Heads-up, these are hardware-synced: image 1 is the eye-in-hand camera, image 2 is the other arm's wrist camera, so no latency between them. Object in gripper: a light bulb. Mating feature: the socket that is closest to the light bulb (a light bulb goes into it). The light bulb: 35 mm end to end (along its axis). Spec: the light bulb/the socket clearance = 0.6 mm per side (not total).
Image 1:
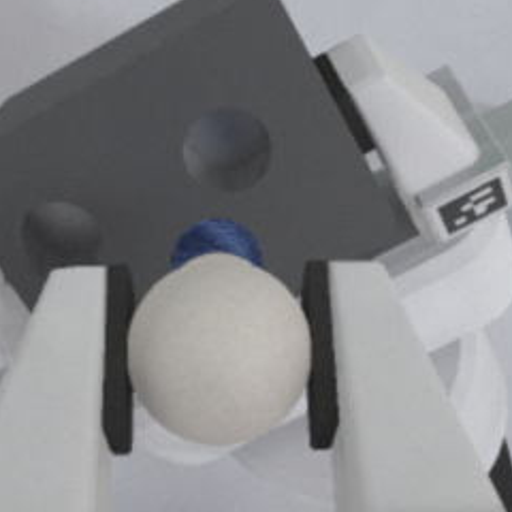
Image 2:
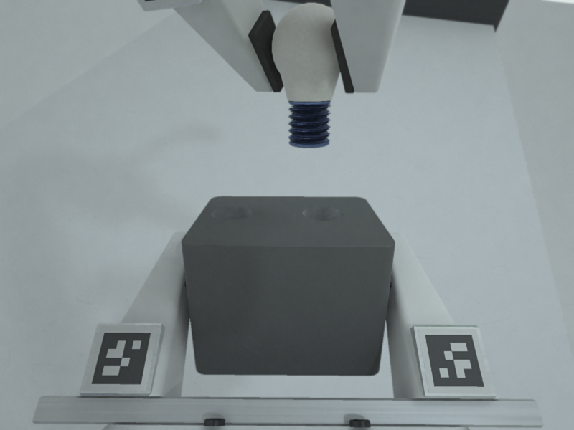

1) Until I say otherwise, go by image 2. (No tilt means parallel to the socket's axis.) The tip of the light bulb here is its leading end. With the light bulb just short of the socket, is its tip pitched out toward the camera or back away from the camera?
Back away from the camera
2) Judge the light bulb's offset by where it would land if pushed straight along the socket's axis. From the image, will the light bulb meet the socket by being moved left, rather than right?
No
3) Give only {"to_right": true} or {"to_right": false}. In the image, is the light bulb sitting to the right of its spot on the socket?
{"to_right": false}
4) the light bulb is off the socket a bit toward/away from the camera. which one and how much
toward, 7 mm
